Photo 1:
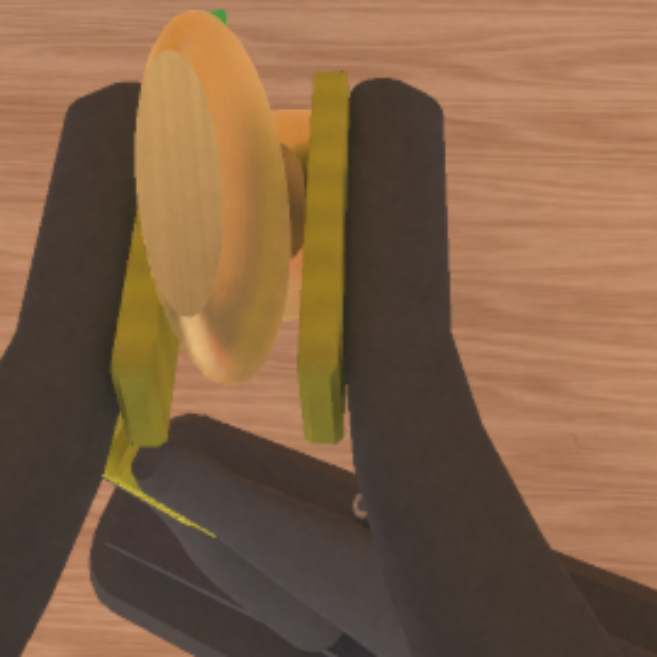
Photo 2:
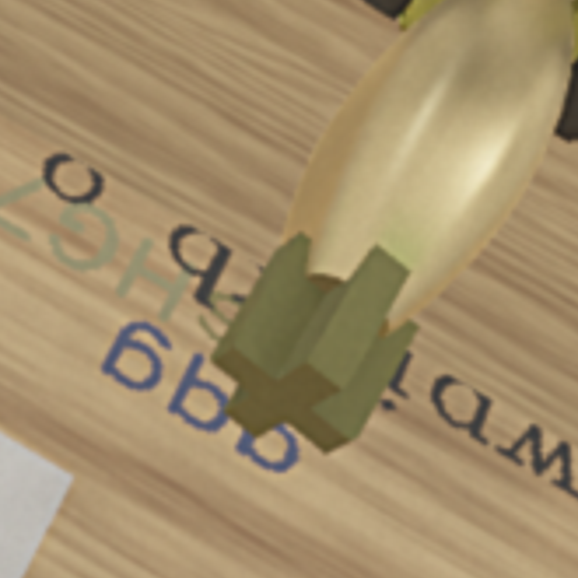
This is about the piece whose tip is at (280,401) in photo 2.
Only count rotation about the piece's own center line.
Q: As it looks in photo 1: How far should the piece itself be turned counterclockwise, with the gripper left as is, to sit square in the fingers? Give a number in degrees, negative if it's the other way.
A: -7

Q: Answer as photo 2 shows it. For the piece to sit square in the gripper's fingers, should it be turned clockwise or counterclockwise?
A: counterclockwise

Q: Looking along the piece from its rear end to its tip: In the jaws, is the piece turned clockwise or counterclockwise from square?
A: counterclockwise

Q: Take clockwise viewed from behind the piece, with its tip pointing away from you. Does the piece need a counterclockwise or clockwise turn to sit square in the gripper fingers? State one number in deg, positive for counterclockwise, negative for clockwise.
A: -7

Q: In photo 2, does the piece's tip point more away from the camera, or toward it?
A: toward

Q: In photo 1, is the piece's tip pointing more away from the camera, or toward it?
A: away
